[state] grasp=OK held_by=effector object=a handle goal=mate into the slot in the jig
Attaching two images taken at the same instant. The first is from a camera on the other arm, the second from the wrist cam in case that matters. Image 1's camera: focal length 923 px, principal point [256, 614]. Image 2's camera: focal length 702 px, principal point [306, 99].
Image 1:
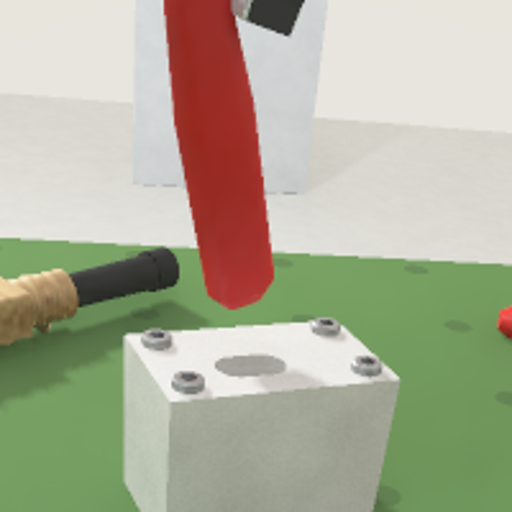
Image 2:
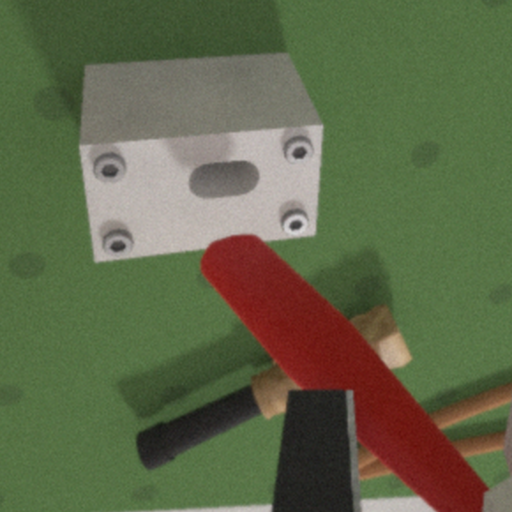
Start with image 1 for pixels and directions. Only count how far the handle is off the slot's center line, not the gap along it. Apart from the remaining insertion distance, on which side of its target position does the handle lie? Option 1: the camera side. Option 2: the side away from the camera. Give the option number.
2
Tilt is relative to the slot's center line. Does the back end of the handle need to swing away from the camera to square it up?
Yes
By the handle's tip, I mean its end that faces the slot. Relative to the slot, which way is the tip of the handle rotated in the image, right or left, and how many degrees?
Right, 11 degrees
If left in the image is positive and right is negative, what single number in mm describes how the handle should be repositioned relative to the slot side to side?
-3 mm
